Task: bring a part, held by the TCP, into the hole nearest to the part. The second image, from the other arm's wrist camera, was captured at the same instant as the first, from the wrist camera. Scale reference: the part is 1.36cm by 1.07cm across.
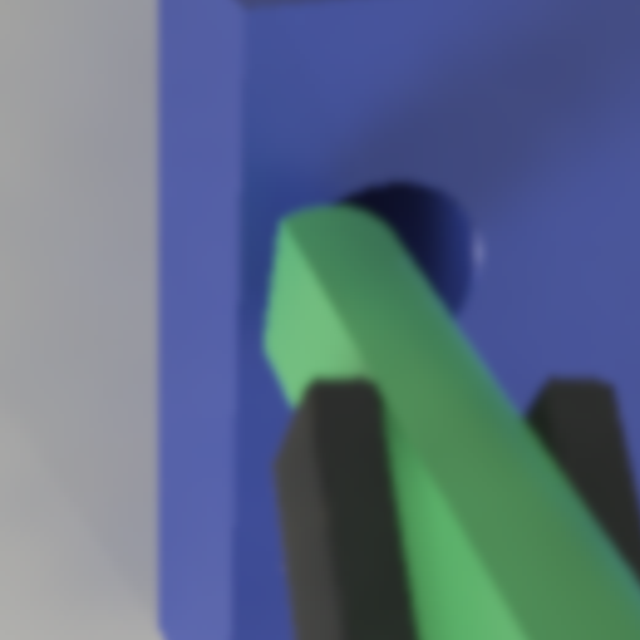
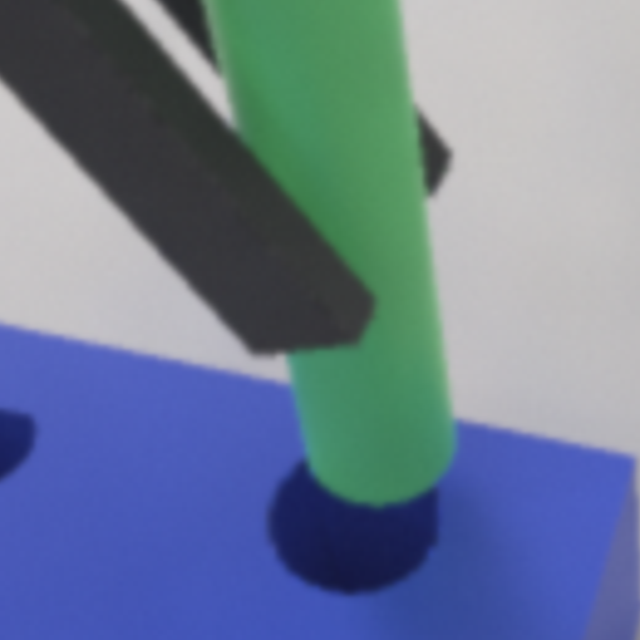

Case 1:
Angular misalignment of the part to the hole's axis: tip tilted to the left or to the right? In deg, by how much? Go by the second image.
2° left
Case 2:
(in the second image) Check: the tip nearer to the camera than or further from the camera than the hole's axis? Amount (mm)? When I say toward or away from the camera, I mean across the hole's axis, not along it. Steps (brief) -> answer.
The second image: tip at (381, 443), hole at (354, 517)
The first image: tip at (319, 283), hole at (384, 272)
Let g be the gap along the axis, d the offset away from the second image's camera, and s the offset to the right in the second image
s ≈ 4.0 mm
In the second image it looks 5.9 mm out along the axis: 0.51 g + 0.86 d - 0.02 s = 5.9
In the first image it looks -4.4 mm across the axis (right is positive): -0.99 d + 0.15 s = -4.4
Solving: g = 3.2 mm, d = 5.1 mm
So: 5.1 mm further
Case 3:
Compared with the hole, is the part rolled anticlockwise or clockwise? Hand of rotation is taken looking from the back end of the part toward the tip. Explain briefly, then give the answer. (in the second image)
Across its tip, its midline runs from (313, 422) to (451, 463)
Matched to the hole, that would run from (310, 427) to (453, 458)
So it's rolled about 5° clockwise
So: clockwise
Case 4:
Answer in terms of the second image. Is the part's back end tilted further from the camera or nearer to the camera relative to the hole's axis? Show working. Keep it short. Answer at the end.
If it were straight, the part would be seen about 32° from end-on
It's seen about 35° from end-on
Its back end leans 35 - 32 = 3° further from the camera, so its tip points nearer to the camera
So: further
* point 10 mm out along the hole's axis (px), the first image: (424, 320)
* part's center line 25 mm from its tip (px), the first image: (398, 418)
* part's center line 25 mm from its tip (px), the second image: (350, 267)
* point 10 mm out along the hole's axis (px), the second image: (339, 460)
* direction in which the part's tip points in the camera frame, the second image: [-0.01, 0.47, 0.89]
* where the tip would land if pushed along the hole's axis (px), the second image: (385, 460)
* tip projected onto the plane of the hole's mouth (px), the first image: (308, 269)
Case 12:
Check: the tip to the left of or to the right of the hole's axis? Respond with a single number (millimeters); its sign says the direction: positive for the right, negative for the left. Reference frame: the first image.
-6.5
